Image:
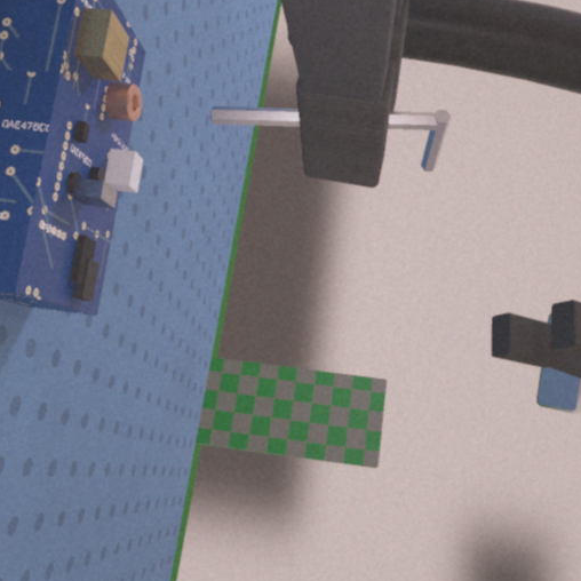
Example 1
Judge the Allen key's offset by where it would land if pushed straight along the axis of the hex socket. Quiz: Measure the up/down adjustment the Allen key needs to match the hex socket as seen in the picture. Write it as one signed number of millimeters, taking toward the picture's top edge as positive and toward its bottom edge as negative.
+1 mm
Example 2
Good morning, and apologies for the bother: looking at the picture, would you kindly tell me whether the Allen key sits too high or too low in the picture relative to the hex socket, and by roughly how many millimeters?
Too low, by 1 mm
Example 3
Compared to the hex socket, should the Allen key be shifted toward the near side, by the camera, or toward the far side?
Toward the far side, 10 mm.
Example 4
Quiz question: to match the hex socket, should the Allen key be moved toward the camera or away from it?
Away from it
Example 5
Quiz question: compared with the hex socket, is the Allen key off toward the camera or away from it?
Toward it
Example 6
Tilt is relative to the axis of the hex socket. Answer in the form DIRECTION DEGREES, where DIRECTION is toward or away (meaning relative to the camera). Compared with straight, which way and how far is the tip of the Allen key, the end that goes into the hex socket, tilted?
toward 3
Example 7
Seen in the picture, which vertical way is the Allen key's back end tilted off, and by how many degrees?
Up, 4°
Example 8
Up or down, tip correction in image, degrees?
Up 4°
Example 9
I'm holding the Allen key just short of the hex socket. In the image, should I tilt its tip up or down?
Up
